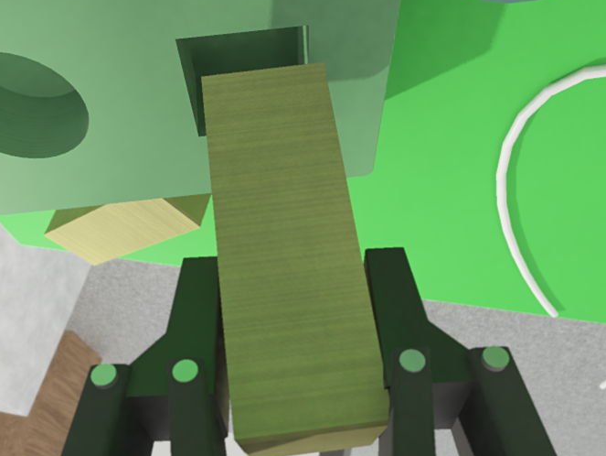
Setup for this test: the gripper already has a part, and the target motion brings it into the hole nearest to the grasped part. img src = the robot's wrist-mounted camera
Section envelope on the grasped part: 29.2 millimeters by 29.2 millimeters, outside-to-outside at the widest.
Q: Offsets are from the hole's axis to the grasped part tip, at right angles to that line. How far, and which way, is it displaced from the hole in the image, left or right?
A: 3.9 mm right
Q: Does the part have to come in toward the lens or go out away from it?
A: in
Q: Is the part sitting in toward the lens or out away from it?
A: out
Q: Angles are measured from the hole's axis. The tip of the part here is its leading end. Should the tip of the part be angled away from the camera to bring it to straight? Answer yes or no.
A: yes
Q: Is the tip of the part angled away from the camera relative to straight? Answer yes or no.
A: no
